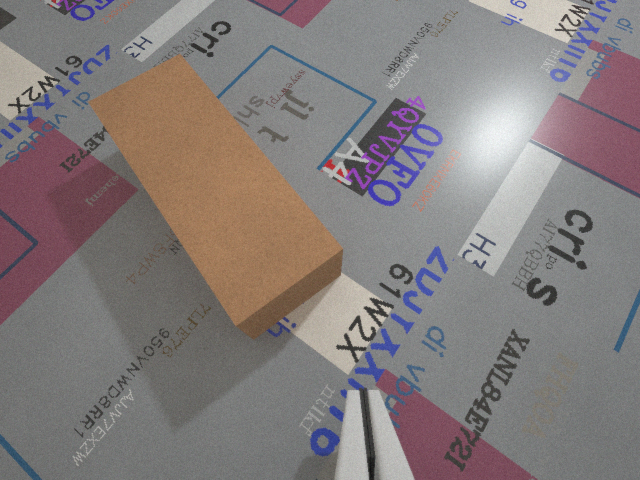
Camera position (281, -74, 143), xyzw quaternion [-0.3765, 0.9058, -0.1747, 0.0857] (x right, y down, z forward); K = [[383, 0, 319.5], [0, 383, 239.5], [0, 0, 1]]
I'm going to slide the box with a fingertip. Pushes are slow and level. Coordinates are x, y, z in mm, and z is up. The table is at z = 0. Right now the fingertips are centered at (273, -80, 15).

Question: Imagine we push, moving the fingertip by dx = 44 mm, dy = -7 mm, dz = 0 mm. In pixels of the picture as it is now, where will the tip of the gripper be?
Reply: (282, 287)

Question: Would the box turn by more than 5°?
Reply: No

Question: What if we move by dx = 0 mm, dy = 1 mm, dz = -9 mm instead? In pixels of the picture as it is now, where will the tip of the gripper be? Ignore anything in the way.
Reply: (358, 403)

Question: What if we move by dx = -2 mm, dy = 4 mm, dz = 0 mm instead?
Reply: (358, 417)

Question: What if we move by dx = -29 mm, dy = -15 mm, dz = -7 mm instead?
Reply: (462, 435)
